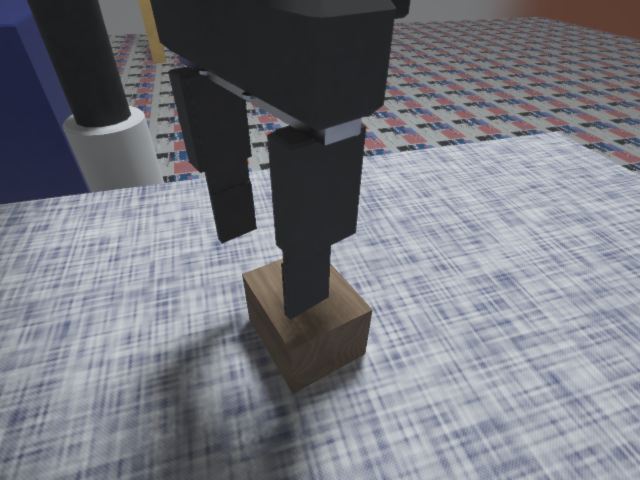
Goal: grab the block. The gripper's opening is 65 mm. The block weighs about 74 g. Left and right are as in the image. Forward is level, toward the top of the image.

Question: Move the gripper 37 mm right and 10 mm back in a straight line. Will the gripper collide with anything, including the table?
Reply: No
